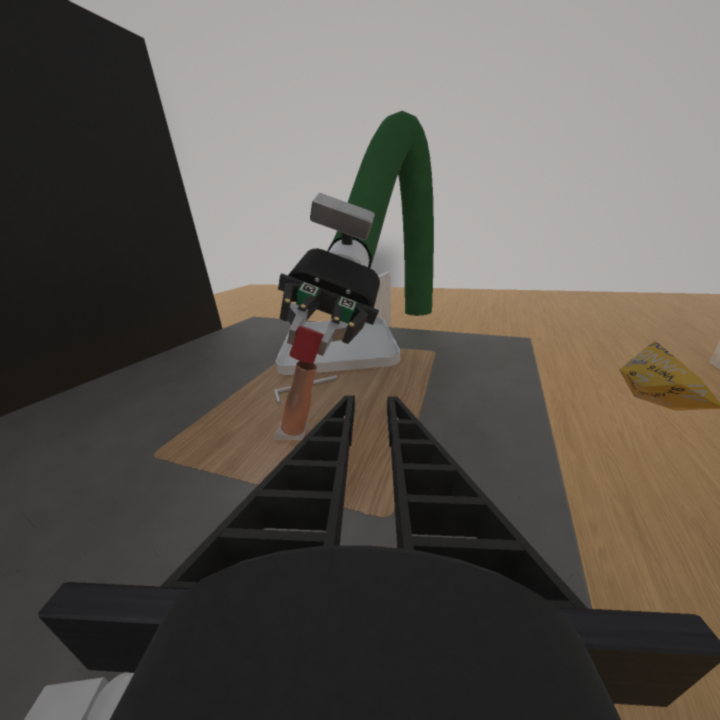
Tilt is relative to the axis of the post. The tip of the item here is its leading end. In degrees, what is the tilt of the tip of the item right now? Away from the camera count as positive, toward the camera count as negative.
-17°
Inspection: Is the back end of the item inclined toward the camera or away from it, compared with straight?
The back end is inclined 17° away from the camera.
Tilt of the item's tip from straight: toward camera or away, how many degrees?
Toward, 17°
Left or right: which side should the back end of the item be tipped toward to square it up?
Left
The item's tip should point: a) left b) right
b
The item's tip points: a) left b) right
a
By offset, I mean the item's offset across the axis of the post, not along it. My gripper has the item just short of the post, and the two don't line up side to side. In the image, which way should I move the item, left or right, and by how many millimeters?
Right, 5.7 mm
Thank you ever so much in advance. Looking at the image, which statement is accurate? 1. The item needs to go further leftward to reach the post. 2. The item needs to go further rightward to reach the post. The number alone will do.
2
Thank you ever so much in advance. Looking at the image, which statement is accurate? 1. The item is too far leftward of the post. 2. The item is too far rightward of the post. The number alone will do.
1
